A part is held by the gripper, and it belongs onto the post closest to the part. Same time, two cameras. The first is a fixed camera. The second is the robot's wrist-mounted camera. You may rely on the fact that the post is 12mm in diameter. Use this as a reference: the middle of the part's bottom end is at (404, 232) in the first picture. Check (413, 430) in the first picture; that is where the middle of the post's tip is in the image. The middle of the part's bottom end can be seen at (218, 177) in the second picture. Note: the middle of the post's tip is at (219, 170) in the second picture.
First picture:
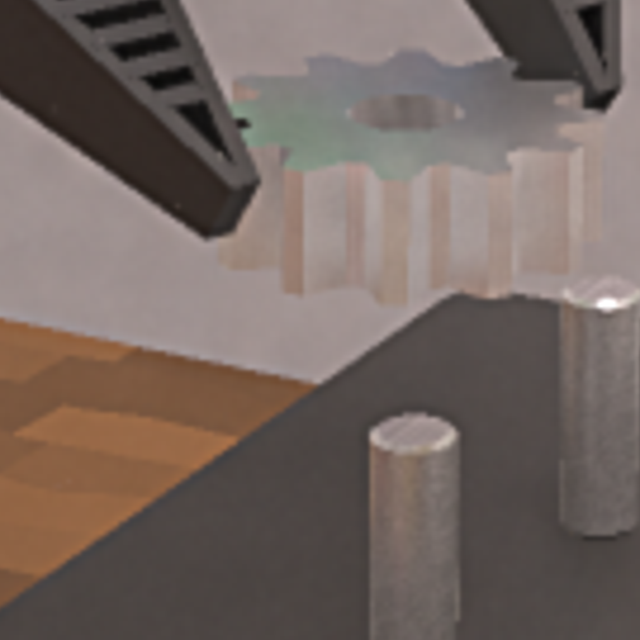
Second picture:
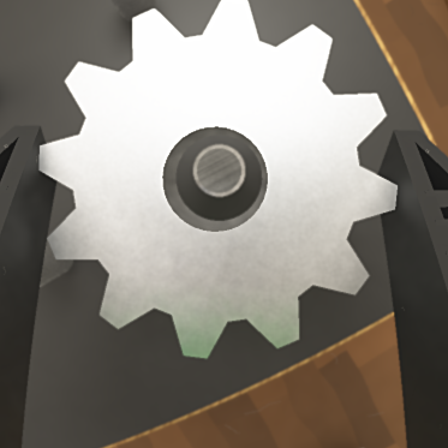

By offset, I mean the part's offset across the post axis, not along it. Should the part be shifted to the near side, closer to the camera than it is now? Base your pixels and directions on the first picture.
Yes

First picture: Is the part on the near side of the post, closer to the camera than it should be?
No

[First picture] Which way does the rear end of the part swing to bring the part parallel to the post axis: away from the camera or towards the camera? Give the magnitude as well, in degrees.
towards, 0.1°
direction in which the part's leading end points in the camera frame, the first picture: [-0.04, 0.96, 0.29]
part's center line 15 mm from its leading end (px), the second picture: (215, 178)
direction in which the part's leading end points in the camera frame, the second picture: [0.02, 0.08, 1.00]
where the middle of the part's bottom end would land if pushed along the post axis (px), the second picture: (222, 176)
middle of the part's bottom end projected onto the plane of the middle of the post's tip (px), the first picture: (403, 427)
